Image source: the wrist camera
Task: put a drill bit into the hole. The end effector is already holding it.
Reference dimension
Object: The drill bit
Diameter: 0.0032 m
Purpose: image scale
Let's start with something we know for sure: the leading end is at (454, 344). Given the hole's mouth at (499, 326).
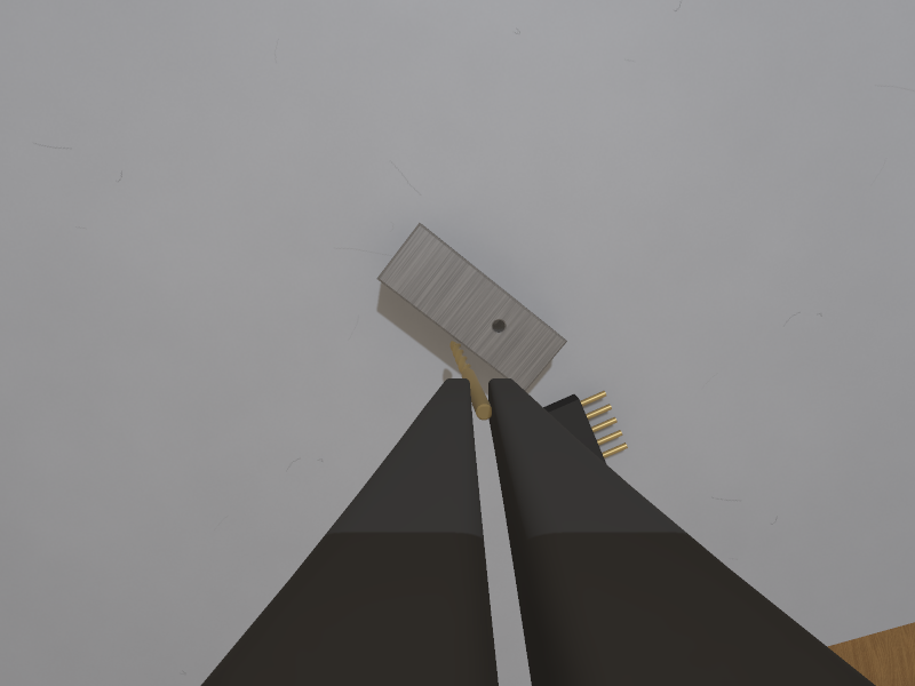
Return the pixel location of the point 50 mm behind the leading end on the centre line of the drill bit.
(477, 395)

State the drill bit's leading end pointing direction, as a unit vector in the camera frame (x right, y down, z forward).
[-0.10, -0.21, 0.97]

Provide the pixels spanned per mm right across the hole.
3.4

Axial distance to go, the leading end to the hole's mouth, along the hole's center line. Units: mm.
Can't tell exactly from nearly end-on: roughly 0 to 13 mm. A side view would help.

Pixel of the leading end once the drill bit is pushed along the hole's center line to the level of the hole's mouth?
(454, 344)

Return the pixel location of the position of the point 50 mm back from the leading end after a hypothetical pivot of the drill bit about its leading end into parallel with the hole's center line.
(462, 393)

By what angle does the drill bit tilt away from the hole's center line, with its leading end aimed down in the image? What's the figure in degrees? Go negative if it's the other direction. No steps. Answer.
0

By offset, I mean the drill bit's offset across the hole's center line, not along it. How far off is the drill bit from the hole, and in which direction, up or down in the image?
5.4 mm down

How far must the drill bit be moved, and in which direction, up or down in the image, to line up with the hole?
5.4 mm up

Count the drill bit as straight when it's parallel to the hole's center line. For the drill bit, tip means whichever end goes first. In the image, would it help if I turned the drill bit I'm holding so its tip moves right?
Yes

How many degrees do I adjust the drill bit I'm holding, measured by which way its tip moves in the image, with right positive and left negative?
3°
